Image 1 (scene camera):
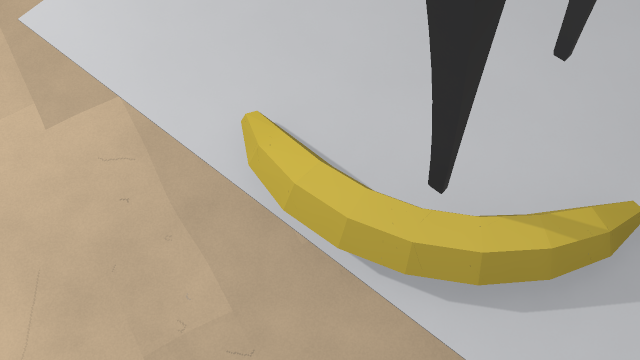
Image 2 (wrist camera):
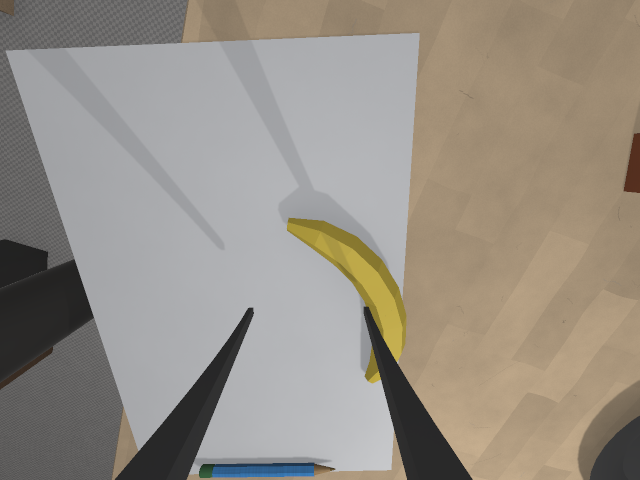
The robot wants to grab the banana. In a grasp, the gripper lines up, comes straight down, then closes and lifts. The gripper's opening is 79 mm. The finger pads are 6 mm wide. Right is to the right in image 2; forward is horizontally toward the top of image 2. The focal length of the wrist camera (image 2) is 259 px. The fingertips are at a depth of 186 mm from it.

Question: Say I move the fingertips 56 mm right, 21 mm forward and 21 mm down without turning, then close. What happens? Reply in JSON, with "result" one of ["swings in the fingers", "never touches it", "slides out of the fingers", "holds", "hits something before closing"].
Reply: {"result": "holds"}

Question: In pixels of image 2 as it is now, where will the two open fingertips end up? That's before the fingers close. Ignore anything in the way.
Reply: (330, 271) and (433, 270)
